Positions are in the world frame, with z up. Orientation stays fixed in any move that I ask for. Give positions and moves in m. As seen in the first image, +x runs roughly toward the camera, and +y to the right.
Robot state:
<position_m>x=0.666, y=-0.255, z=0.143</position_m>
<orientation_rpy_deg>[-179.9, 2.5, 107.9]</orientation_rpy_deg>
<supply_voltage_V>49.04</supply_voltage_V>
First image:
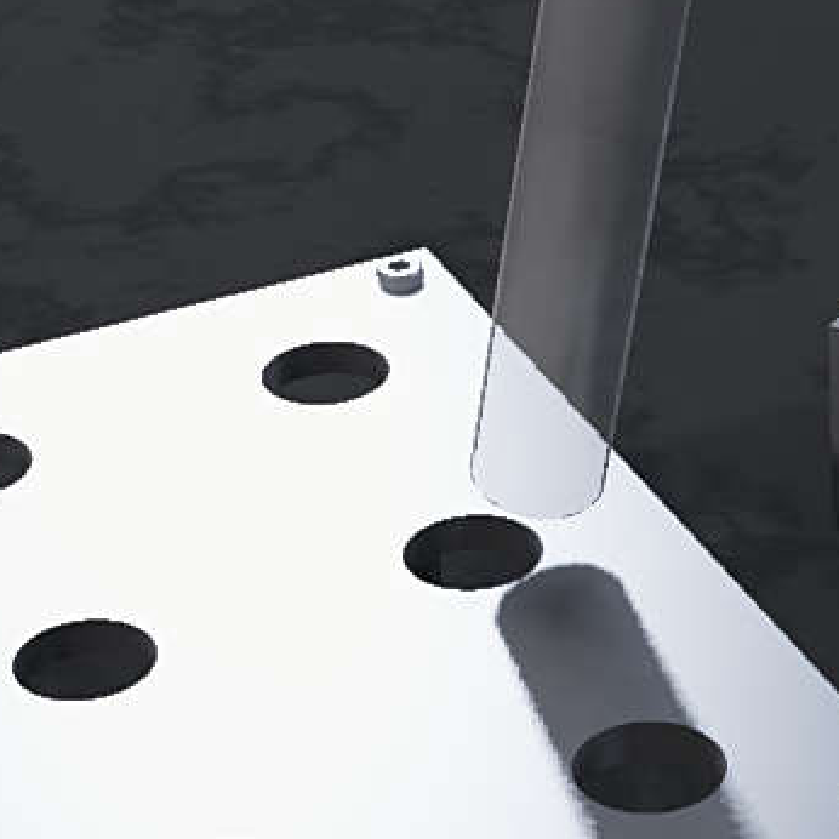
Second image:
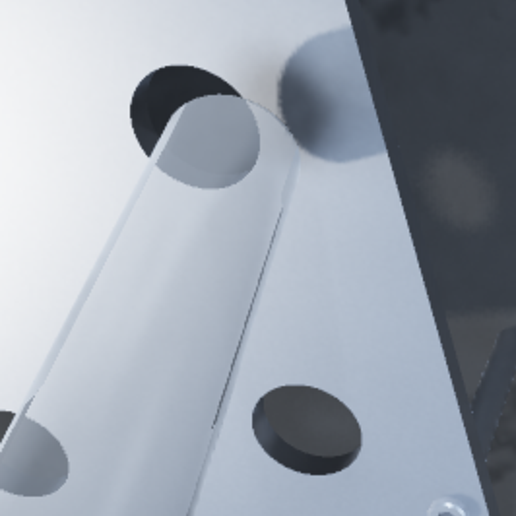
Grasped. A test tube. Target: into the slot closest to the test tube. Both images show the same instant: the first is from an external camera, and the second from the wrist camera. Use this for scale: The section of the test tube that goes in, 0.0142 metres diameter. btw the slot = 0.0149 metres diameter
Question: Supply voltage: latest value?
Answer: 49.04 V
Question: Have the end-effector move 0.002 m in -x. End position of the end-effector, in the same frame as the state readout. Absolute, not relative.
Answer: x=0.664, y=-0.255, z=0.143
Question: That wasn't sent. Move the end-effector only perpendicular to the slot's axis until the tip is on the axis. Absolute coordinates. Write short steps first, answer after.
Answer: Now at x=0.666, y=-0.255, z=0.143
Move by x=0.002, y=-0.007, z=0.000
x: 0.666 + 0.002 = 0.668
y: -0.255 - 0.007 = -0.262
z: 0.143 + 0.000 = 0.143
Answer: x=0.668, y=-0.262, z=0.143
